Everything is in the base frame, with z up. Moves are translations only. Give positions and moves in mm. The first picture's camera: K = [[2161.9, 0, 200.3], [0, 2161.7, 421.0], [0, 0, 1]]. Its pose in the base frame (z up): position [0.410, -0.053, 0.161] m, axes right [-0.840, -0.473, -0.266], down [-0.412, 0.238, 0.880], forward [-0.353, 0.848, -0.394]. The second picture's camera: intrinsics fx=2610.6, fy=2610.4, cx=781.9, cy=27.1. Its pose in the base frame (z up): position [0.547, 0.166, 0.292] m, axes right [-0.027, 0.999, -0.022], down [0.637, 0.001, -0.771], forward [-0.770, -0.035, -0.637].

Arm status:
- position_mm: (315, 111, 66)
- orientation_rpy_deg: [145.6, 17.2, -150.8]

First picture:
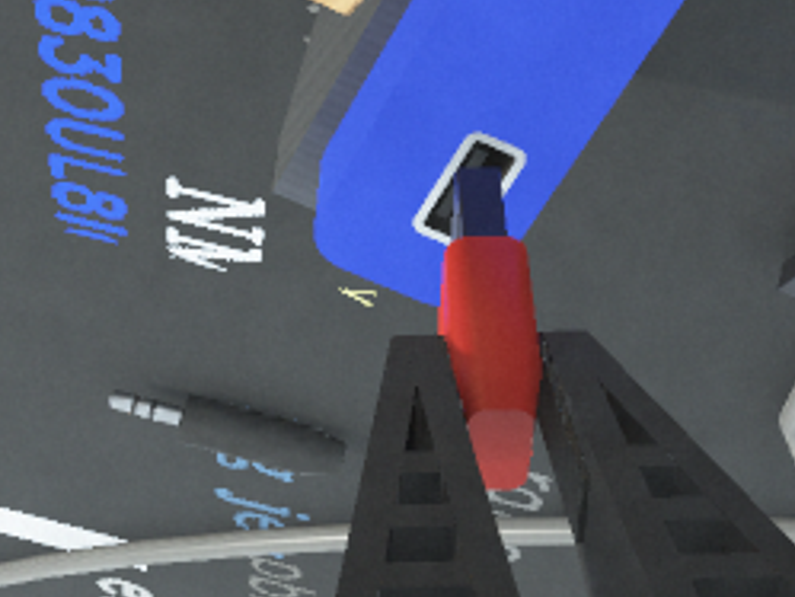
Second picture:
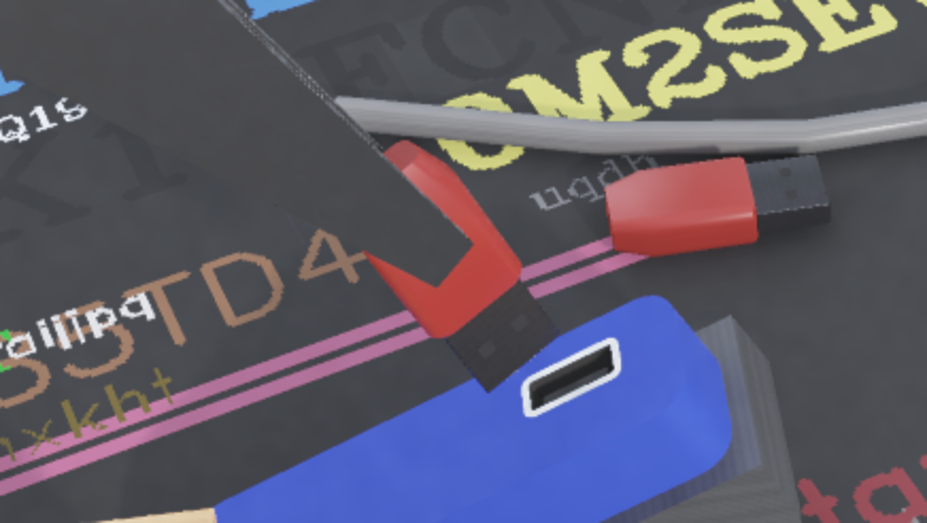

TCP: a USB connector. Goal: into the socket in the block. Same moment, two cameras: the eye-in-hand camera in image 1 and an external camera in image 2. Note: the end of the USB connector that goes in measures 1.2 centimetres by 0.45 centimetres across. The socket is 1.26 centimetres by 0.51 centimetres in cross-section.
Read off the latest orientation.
[145.6, 17.2, -150.8]
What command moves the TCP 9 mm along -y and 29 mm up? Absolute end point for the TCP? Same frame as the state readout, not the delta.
(315, 102, 95)
